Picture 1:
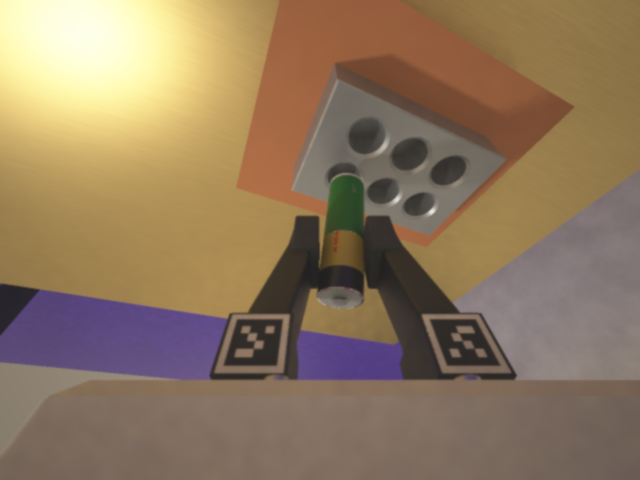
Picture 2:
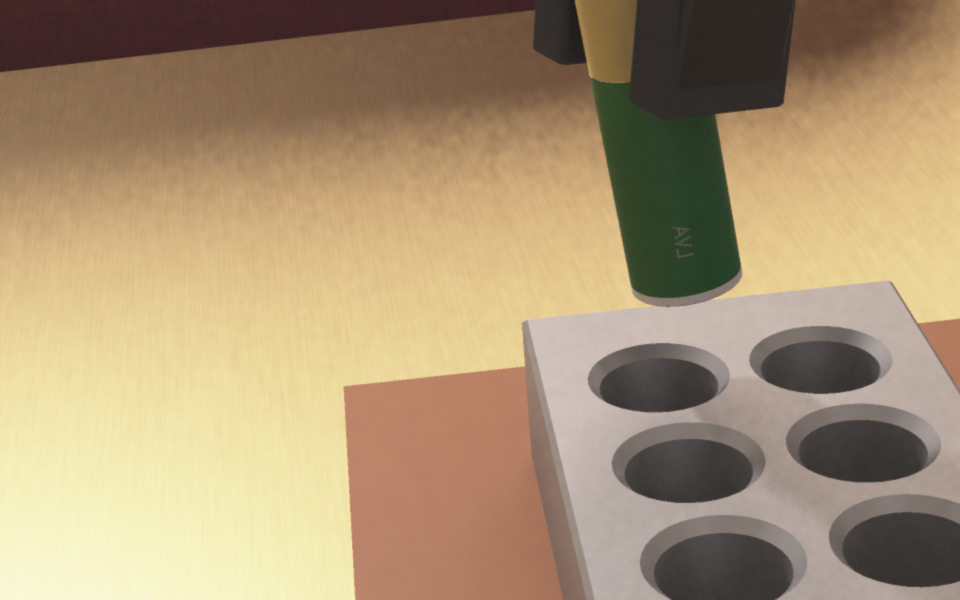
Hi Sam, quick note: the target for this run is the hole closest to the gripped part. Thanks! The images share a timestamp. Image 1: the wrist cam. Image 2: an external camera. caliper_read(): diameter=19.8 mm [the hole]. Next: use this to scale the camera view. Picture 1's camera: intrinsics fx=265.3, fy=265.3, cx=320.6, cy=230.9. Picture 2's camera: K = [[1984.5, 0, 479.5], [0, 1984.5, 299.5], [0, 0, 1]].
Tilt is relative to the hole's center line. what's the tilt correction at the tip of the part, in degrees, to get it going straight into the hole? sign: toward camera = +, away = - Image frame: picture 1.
-4.3°
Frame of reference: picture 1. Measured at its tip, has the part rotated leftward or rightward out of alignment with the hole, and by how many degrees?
Rightward, 6.8°
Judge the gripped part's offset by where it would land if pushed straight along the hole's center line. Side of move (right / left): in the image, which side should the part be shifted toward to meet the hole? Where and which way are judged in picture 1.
Left
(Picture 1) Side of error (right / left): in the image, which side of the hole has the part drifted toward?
Right
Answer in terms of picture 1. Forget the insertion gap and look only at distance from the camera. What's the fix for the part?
Move it away from the camera.
